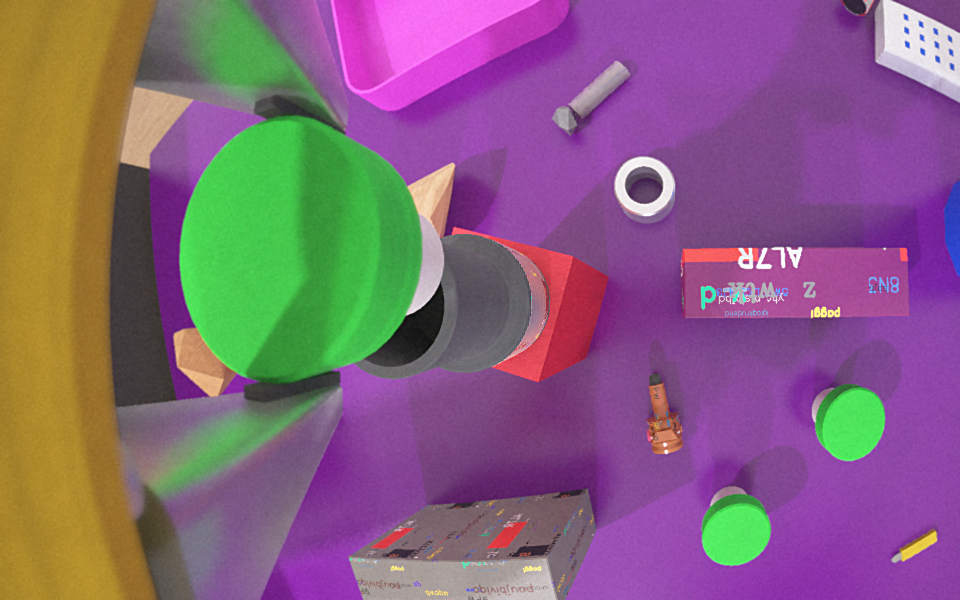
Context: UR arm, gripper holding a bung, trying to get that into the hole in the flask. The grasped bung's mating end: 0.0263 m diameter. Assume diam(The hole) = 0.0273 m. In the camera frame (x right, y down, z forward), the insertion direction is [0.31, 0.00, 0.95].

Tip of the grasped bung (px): (391, 261)
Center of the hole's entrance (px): (386, 304)
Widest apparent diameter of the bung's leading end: 111 px
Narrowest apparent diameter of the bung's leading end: 99 px
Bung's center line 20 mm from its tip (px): (342, 256)
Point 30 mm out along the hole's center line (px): (295, 306)

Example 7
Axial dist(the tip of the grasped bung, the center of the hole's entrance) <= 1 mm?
Yes
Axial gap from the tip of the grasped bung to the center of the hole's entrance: 0.9 mm
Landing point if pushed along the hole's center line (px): (393, 261)

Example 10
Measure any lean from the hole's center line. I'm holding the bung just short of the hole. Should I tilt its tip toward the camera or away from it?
Toward the camera.

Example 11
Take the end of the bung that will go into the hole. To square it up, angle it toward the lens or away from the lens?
Toward the lens

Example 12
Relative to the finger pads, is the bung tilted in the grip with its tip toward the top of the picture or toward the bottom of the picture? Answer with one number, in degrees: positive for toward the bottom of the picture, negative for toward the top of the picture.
-2

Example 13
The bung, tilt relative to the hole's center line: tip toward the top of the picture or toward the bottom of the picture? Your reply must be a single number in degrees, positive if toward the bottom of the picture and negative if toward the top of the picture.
-1

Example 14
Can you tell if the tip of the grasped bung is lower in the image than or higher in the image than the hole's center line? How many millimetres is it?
9.4 mm higher

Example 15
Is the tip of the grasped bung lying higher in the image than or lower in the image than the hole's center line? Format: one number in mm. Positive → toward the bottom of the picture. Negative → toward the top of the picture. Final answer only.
-9.4

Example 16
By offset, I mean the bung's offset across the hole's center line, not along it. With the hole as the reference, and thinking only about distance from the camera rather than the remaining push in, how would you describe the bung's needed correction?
Further from the camera

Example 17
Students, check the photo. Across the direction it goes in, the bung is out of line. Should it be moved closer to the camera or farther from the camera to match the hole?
Farther
